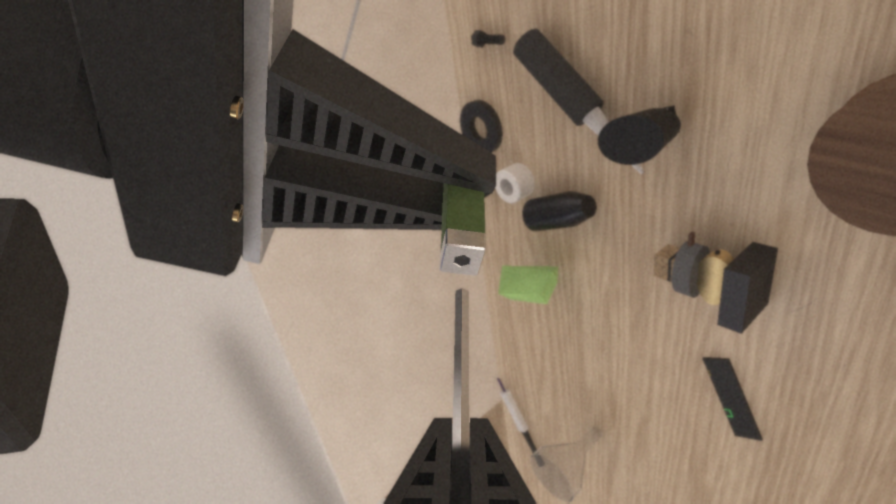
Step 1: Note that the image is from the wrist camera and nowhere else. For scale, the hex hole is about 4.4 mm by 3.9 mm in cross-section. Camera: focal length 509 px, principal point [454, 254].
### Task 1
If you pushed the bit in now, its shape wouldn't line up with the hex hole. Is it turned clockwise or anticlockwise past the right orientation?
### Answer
It's turned anticlockwise past it.
